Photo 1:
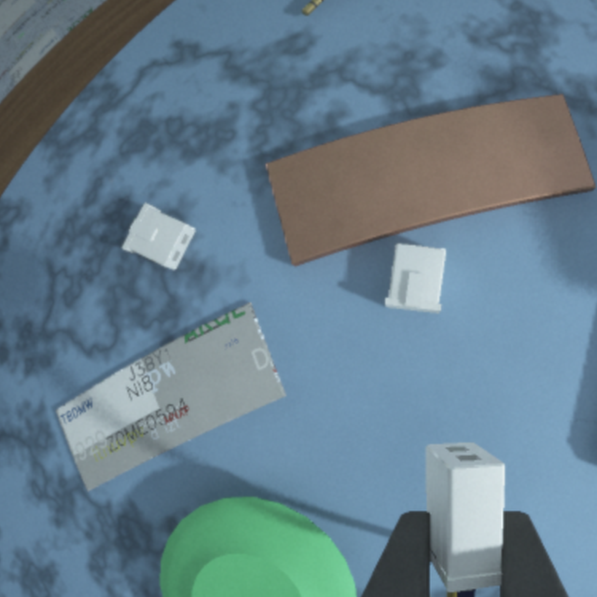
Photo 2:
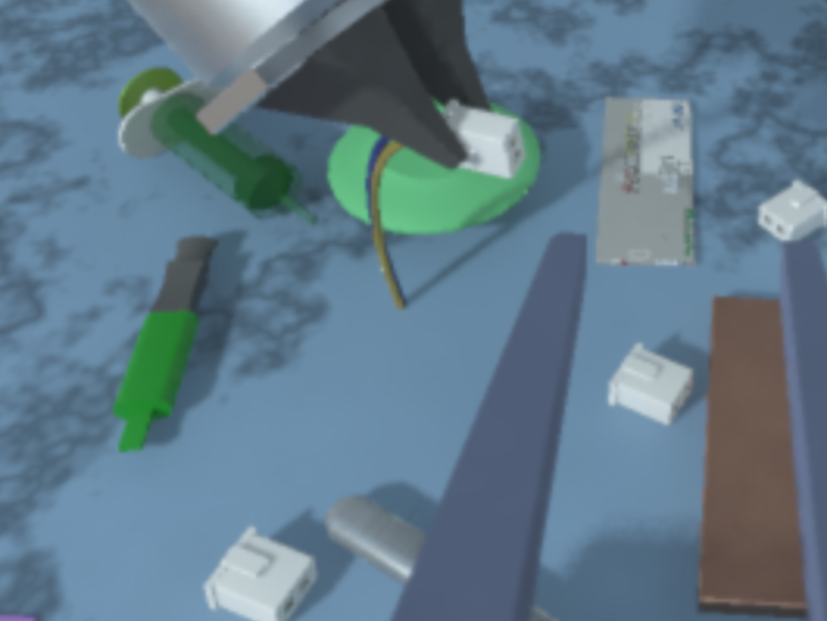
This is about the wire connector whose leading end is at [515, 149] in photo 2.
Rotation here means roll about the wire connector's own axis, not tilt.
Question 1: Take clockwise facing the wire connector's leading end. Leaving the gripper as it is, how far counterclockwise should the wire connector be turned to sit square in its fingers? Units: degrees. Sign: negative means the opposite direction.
-17
